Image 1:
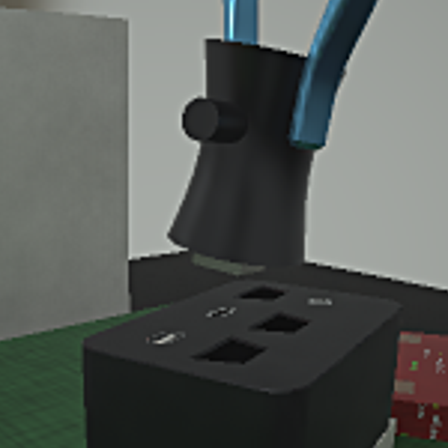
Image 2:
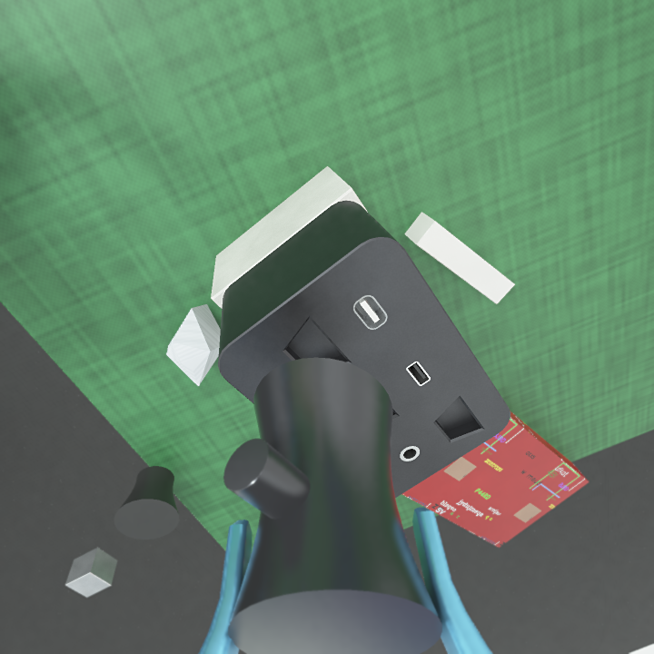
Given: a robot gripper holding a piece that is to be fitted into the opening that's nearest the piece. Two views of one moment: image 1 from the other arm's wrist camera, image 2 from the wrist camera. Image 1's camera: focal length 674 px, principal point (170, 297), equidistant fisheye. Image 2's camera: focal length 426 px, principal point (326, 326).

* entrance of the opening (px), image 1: (233, 351)
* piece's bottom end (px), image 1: (233, 266)
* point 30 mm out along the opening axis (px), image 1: (236, 263)
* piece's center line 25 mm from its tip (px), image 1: (249, 191)
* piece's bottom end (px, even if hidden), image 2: (323, 396)
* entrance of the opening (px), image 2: (314, 353)
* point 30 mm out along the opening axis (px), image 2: (327, 400)
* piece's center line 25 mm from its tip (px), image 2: (327, 459)
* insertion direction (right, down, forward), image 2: [-0.18, -0.49, 0.86]
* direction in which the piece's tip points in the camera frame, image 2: [-0.05, -0.61, 0.79]
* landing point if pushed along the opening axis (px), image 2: (311, 350)
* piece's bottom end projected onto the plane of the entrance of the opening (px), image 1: (231, 352)
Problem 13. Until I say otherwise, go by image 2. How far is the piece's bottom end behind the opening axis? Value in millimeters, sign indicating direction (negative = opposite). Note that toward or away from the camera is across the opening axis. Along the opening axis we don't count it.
-1.8
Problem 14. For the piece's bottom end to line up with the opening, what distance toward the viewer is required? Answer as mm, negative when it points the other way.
-1.8
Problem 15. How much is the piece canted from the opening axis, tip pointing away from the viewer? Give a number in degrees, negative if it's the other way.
-7
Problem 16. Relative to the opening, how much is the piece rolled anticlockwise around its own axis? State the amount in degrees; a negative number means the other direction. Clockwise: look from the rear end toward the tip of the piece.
-3
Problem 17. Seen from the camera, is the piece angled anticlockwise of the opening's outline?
No
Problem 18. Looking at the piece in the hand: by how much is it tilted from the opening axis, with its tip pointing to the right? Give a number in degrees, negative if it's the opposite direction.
9
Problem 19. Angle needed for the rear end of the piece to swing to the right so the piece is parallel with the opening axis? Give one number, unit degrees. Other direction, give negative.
9
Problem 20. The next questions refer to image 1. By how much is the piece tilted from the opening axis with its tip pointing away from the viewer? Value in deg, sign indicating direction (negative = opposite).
3
